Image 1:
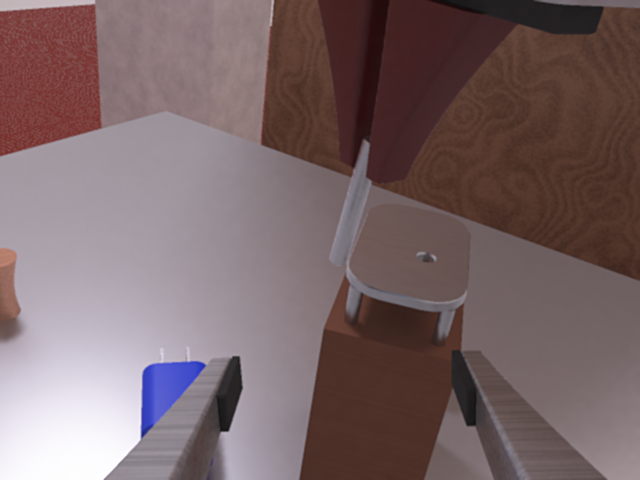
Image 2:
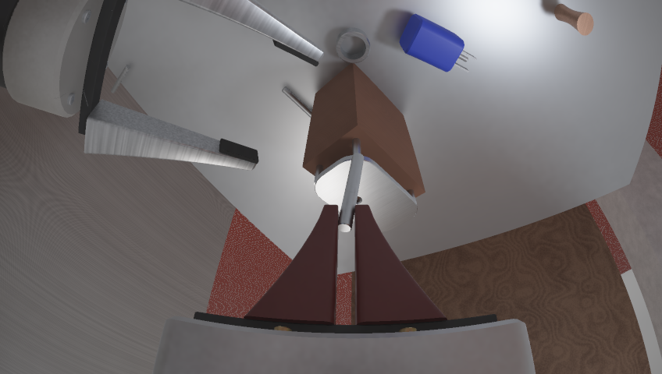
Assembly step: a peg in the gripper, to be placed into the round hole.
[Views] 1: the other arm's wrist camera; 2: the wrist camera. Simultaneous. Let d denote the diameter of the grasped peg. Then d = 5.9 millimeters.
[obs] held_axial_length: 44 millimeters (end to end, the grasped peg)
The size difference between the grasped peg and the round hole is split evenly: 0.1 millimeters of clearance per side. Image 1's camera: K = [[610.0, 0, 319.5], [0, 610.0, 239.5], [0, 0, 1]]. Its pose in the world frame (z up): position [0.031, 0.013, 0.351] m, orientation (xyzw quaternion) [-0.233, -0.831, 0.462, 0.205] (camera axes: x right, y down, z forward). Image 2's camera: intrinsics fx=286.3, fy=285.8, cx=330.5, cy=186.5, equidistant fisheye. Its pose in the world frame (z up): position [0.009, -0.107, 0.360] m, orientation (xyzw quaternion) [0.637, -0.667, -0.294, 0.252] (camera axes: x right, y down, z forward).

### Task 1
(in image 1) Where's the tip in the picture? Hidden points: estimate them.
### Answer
(338, 260)

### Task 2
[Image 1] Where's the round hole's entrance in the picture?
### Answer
(426, 257)

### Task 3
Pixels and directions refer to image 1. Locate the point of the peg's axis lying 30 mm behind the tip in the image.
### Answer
(361, 181)

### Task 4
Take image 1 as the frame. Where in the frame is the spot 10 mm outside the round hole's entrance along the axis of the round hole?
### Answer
(432, 233)

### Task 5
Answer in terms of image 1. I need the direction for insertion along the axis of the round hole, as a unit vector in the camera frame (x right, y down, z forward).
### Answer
[-0.13, 0.86, 0.49]

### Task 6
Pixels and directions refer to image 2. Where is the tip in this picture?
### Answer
(358, 157)

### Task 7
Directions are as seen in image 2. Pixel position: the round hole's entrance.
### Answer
(356, 200)

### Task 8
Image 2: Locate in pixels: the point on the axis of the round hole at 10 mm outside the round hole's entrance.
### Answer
(356, 212)

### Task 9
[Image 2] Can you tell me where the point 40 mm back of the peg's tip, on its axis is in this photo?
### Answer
(345, 220)

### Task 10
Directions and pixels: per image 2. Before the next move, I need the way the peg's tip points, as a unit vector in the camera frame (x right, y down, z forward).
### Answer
[0.19, -0.70, 0.69]

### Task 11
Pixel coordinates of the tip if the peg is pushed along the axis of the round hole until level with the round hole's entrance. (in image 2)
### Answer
(357, 146)

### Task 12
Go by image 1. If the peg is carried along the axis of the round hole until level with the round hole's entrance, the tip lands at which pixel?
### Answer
(334, 283)

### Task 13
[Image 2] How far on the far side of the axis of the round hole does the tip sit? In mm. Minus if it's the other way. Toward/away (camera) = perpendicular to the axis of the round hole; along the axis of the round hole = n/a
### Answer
-41.3

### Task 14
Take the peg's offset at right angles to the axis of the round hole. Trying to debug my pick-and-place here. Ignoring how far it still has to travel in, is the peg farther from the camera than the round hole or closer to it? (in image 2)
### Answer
Closer

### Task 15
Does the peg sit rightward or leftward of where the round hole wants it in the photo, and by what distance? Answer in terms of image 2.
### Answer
Rightward, 1.9 mm

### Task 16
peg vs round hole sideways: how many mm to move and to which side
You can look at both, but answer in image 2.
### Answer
1.9 mm, left

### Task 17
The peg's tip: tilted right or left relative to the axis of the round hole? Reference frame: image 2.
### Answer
Right

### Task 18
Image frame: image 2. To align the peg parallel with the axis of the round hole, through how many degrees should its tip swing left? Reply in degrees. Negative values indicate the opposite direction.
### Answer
9

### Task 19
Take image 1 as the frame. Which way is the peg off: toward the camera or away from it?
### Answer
Toward the camera, 29.7 mm.

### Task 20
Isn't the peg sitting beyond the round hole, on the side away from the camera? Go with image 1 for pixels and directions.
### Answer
No
